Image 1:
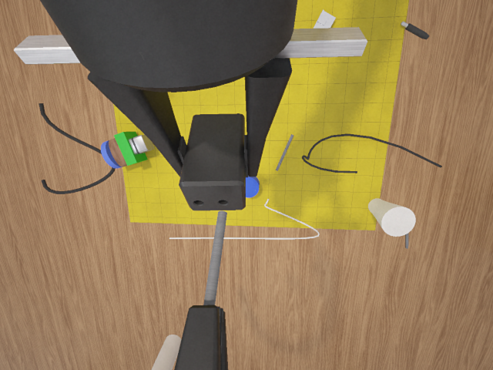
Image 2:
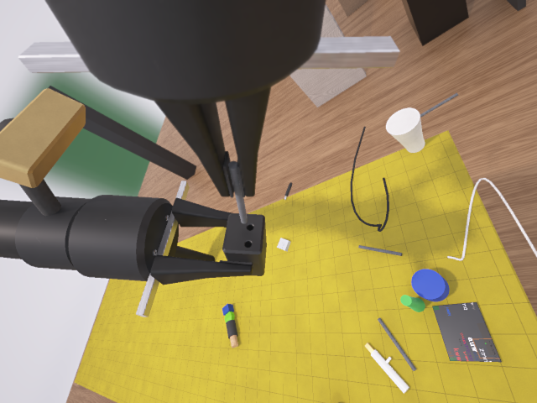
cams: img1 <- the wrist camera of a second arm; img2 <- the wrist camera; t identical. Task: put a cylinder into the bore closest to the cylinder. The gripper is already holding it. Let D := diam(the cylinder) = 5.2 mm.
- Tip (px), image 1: (222, 212)
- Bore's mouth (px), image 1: (223, 202)
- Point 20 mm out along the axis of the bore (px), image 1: (221, 234)
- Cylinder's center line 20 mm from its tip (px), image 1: (217, 247)
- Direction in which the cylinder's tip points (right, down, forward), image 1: [0.07, -0.84, 0.54]
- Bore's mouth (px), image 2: (250, 227)
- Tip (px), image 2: (244, 220)
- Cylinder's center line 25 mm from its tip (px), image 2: (241, 206)
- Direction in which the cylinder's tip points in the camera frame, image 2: [-0.01, 0.49, 0.87]
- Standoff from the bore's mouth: 8.9 mm
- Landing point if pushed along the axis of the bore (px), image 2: (245, 226)
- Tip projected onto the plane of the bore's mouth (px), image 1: (223, 199)

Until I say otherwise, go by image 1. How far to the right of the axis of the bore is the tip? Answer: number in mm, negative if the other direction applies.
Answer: 0.1

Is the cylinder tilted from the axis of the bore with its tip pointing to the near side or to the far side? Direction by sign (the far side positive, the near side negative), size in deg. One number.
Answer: -2

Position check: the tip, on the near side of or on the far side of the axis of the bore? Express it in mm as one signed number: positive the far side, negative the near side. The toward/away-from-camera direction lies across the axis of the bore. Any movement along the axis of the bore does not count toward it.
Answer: -4.3

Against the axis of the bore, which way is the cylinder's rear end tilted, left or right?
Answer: Left

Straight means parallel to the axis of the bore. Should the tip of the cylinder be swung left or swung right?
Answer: It should be swung left.
